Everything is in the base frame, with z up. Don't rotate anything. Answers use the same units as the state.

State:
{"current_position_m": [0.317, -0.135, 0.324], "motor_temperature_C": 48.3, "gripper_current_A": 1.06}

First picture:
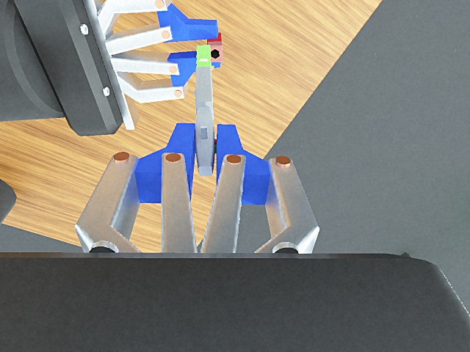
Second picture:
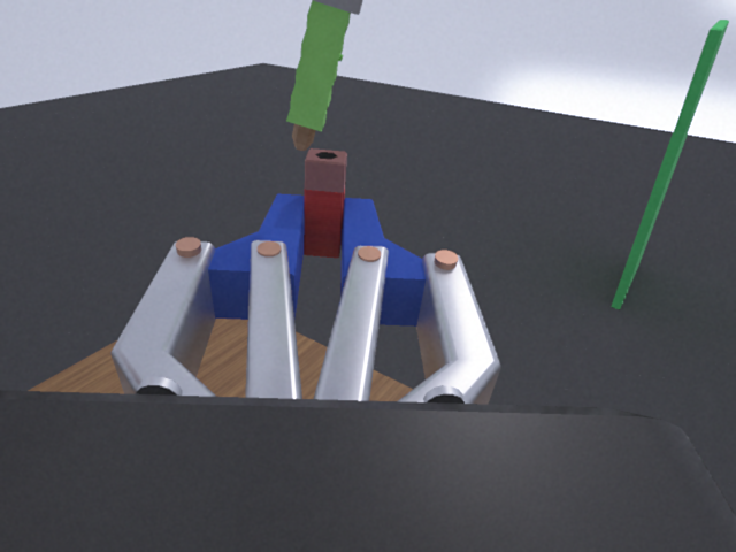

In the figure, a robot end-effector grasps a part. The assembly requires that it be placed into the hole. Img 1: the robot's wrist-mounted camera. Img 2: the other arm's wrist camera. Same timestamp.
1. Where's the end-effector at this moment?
[0.317, -0.135, 0.324]
